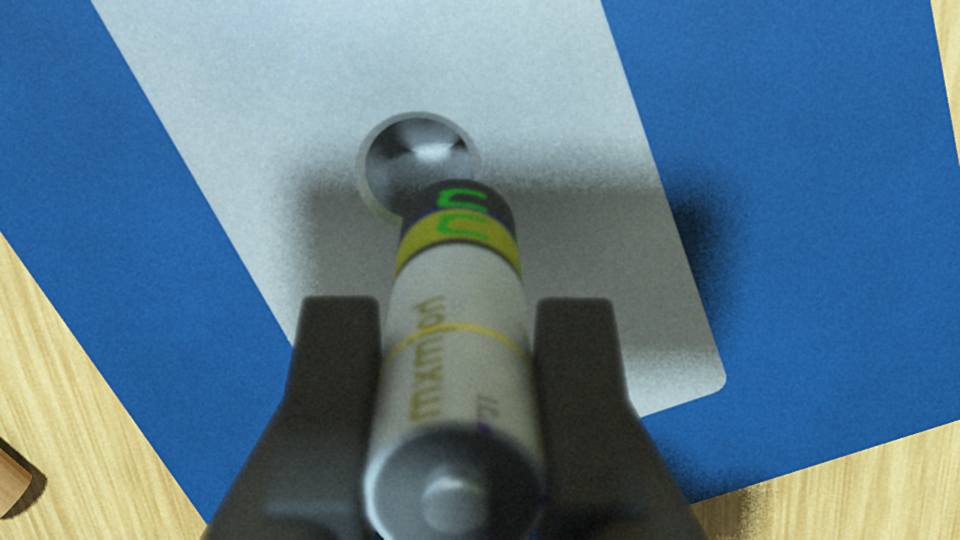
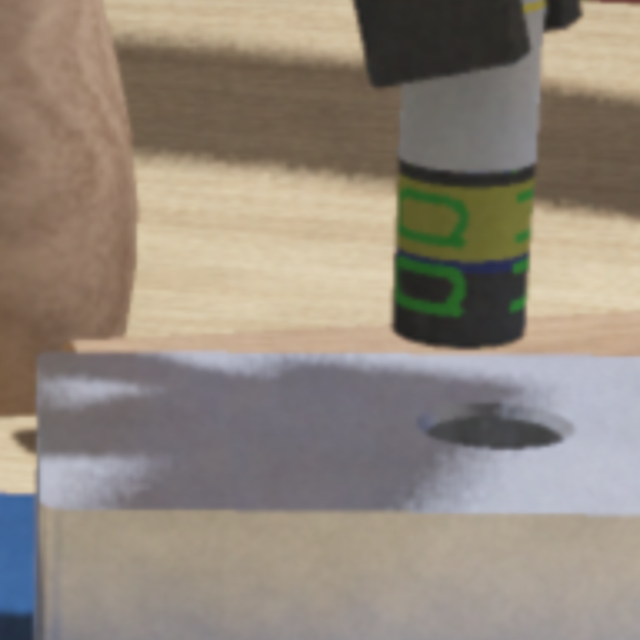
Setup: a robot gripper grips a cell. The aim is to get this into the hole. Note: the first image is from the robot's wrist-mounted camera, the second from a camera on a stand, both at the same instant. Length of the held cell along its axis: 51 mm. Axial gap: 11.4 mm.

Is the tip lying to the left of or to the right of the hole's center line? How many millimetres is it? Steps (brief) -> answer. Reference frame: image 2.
Tip at (457, 333), hole at (495, 425)
Gap along the axis ≈ 11.4 mm
Pushed straight in, it lands at (452, 435)
Its miss has a component of 42.4 px to the left
Scale that way ≈ 9.31 px/mm
Offset = 42.4 / 9.31 = 4.6 mm
Answer: left, 4.6 mm
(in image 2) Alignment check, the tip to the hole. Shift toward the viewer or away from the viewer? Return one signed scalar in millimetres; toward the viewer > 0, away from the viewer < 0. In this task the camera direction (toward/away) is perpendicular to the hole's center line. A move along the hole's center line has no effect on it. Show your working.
Image 2: tip at (457, 333), hole at (495, 425)
Image 1: tip at (458, 230), hole at (418, 173)
Let g be the gap along the axis, d the offset away from image 2's camera, and s the offset to the right in image 2
s ≈ -4.6 mm
In image 2 it looks 9.7 mm out along the axis: 0.96 g + 0.29 d = 9.7
In image 1 it looks 5.8 mm across the axis (right is positive): -0.93 d - 0.37 s = 5.8
Solving: g = 11.4 mm, d = -4.4 mm
Answer: -4.4
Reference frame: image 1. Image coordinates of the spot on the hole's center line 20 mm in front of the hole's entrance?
(411, 234)
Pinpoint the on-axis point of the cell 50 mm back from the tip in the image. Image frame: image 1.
(456, 498)
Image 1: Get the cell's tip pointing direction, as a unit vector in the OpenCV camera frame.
[-0.02, -0.45, 0.89]
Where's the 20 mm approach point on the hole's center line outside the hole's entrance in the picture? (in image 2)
(505, 247)
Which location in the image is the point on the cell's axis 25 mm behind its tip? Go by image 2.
(469, 103)
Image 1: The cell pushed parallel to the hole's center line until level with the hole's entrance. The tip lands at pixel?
(458, 196)
